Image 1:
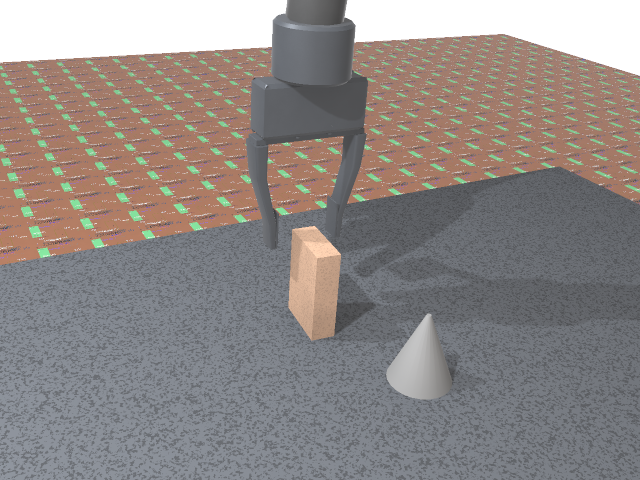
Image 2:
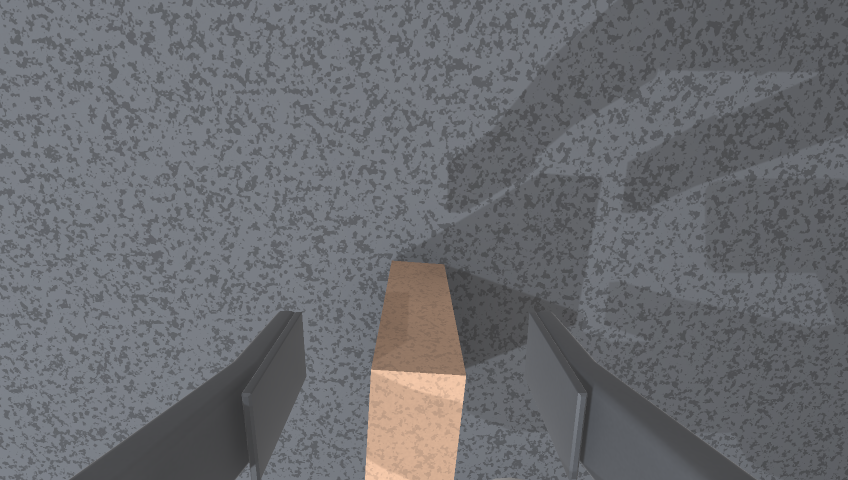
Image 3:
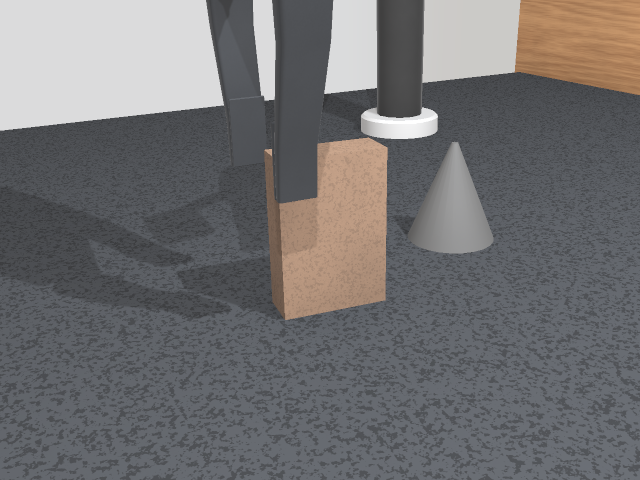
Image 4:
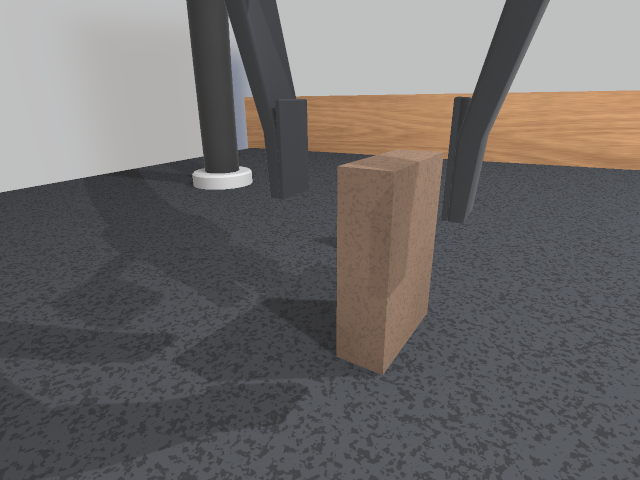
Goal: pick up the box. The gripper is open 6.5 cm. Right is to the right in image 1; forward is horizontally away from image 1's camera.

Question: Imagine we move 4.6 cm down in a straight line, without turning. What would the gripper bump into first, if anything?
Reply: Nothing
